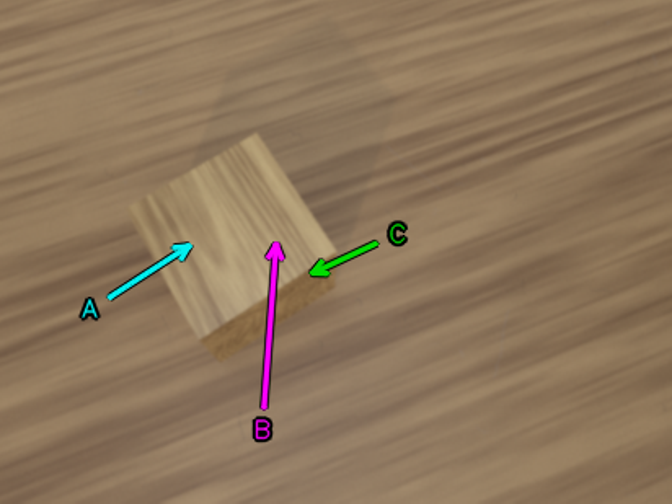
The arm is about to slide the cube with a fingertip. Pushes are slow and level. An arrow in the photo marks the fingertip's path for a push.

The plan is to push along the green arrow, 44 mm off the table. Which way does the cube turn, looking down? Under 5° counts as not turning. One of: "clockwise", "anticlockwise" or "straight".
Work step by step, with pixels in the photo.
The push goes from (375, 243) to (312, 273).
In the photo, it goes mostly left.
The center of mass is at (238, 250). Projected to the push's height, it's at (234, 241).
The push's line passes below the center of mass.
Pushing left, below the center of mass, turns it clockwise.
Answer: clockwise
